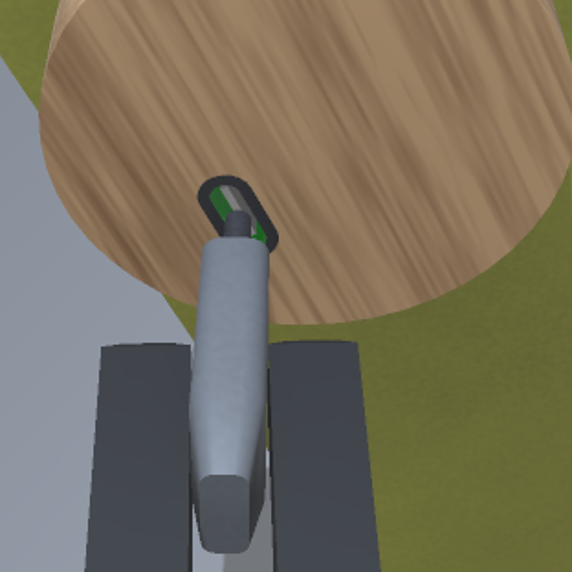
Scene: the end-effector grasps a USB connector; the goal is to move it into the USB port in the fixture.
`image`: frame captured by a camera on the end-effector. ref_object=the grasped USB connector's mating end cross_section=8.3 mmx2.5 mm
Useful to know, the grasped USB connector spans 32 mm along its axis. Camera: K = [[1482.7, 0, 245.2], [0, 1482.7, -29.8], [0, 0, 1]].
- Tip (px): (238, 242)

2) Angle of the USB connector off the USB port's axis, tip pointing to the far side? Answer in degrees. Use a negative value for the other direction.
3

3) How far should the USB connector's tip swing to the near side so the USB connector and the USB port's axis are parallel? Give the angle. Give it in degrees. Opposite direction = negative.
3
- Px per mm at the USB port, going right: 10.5
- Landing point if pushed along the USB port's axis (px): (238, 233)

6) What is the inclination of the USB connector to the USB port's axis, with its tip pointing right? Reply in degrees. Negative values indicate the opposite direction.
1

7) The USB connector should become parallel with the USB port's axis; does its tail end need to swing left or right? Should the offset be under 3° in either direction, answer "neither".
neither
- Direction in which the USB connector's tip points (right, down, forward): [0.03, -0.50, 0.87]
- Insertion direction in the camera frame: [0.00, -0.55, 0.84]
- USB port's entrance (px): (238, 217)

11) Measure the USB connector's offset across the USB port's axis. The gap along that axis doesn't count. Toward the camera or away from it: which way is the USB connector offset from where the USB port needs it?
Away

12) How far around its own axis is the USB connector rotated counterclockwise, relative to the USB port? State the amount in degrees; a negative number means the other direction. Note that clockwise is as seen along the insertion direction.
-24

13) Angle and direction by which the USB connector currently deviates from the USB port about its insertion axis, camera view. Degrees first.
24° clockwise
